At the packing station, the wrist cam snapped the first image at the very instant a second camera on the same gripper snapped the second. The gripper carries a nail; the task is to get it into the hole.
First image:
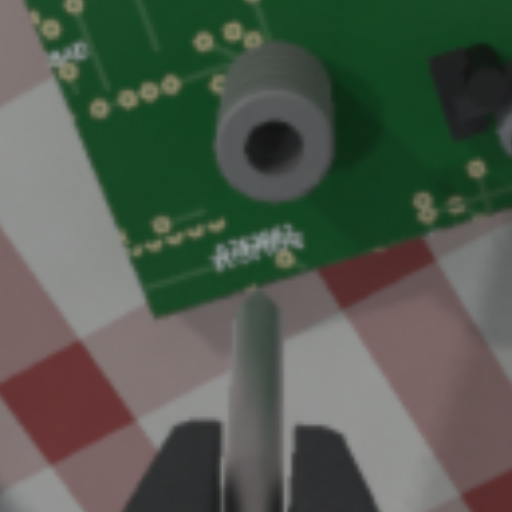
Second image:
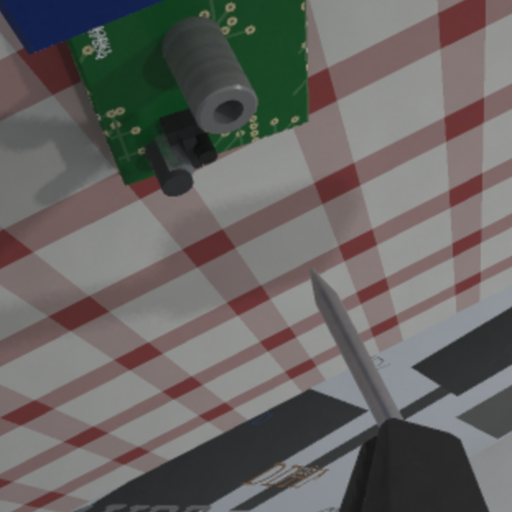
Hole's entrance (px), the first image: [274, 148]
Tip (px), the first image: [259, 292]
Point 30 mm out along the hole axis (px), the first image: [267, 301]
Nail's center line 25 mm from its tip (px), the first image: [254, 474]
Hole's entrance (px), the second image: [228, 112]
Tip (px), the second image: [311, 269]
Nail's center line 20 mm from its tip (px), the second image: [377, 396]
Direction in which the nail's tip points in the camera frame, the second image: [-0.45, -0.85, 0.27]
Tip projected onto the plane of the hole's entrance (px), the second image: [229, 109]
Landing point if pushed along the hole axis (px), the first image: [267, 148]
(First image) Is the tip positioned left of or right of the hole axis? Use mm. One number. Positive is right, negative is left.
-0.6
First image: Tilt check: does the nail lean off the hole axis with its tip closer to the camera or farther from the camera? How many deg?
Farther, 1°
